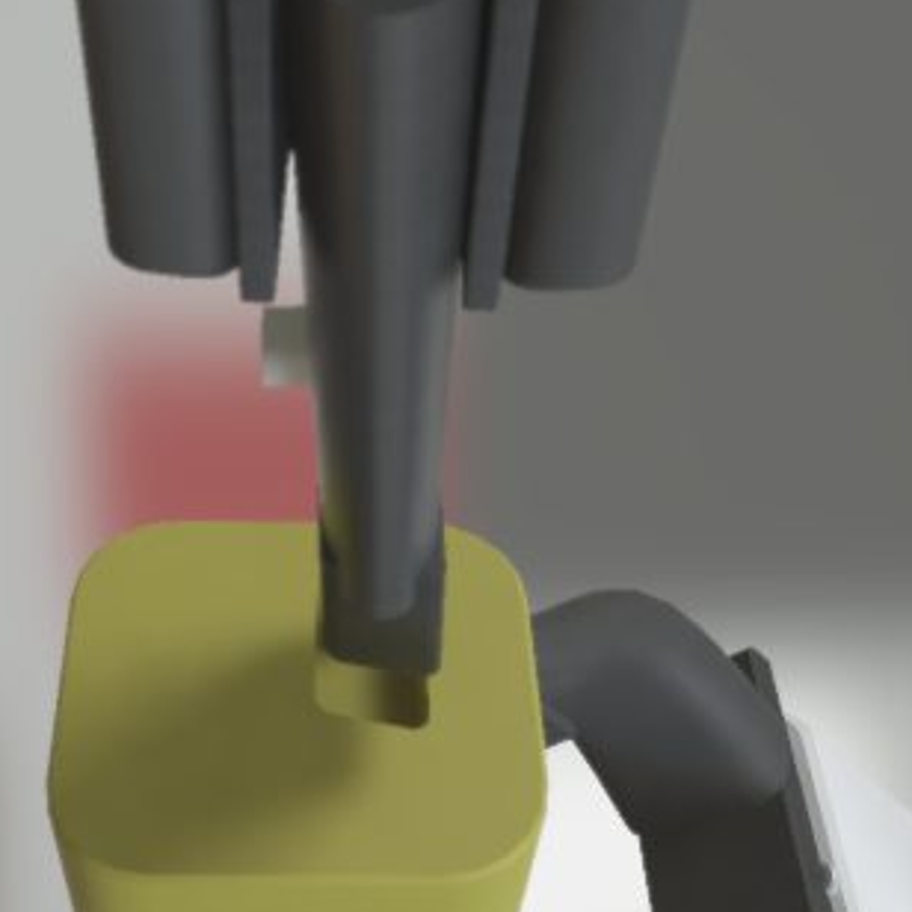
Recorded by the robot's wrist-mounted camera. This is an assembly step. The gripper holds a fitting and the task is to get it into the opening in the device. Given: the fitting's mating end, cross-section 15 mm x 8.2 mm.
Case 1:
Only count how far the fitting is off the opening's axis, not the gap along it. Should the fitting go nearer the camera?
No
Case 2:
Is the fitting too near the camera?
Yes
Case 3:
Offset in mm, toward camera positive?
2.2 mm
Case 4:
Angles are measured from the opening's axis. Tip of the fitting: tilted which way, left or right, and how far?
3° to the right
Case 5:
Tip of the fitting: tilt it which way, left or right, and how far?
3° to the left
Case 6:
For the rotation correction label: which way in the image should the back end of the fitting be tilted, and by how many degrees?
Right, 3°
